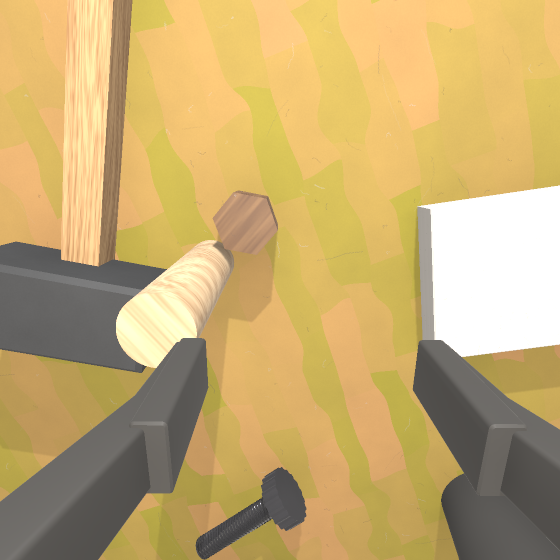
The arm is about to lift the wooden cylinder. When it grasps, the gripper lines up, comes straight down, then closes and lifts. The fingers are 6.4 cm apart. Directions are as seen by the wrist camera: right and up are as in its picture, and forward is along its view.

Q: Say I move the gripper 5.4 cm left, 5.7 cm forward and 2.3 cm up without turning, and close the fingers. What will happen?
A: It's held firmly, and lifts cleanly.

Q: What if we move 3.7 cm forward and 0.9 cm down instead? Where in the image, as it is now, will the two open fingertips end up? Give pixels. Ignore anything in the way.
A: [225, 364] and [381, 365]

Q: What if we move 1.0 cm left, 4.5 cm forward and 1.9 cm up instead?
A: [205, 295] and [354, 296]

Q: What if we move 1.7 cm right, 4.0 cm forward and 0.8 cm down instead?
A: [267, 361] and [419, 362]
